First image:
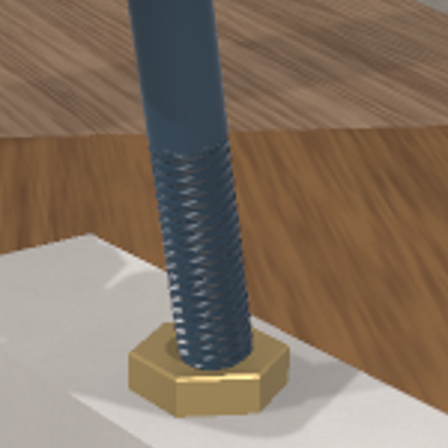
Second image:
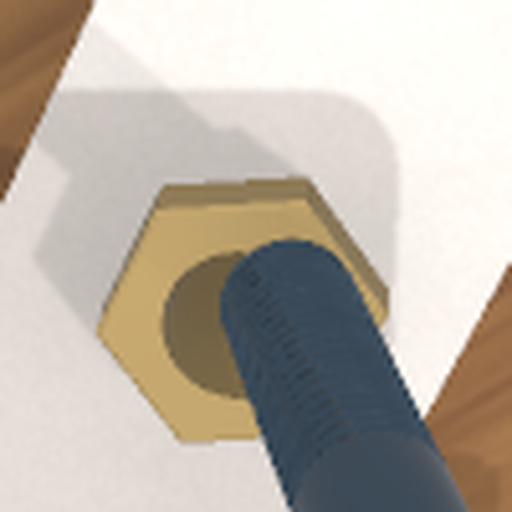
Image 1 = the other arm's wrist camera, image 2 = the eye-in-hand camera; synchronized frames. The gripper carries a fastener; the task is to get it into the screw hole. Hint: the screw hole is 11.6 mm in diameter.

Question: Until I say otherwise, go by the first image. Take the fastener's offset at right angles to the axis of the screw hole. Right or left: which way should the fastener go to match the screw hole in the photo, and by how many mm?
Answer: Left, 1 mm

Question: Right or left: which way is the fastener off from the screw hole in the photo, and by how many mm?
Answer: Right, 1 mm

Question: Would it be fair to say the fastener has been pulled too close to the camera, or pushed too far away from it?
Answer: pulled

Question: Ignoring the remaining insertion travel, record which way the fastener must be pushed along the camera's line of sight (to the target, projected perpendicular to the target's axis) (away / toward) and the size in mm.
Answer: Away, 4 mm

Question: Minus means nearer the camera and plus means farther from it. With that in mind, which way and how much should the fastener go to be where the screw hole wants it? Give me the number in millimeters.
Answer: +4 mm

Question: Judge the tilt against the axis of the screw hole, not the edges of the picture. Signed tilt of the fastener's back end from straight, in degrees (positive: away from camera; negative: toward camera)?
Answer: -10°

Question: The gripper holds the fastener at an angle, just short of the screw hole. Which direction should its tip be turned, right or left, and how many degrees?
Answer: Left, 7 degrees

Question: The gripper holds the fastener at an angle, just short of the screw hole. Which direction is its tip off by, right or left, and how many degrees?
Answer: Right, 7 degrees

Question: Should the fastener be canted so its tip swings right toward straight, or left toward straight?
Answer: Left
